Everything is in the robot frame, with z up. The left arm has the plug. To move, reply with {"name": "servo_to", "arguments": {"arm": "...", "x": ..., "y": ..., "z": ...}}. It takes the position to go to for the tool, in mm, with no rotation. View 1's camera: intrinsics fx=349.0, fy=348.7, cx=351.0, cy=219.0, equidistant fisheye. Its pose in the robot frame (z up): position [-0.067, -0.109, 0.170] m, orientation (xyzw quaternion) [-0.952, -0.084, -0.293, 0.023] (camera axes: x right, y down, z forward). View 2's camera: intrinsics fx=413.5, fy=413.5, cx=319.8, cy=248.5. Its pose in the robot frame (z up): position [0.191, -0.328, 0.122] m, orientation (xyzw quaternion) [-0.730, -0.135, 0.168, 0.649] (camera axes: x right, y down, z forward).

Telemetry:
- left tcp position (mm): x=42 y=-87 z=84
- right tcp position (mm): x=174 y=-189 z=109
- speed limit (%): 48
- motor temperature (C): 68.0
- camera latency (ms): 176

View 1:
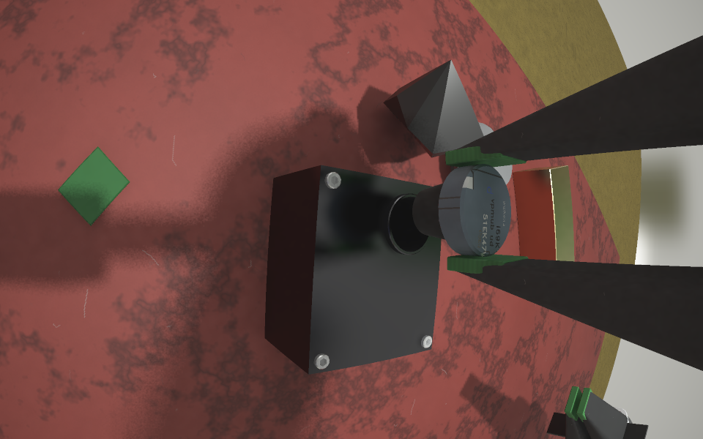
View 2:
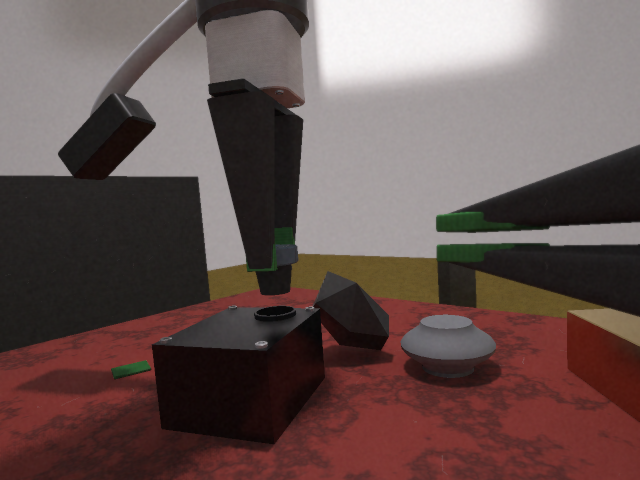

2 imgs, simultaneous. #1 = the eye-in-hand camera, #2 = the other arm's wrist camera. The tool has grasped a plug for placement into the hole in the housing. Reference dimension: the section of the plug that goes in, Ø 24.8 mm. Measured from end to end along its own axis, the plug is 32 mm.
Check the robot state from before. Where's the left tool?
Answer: x=42 y=-87 z=84
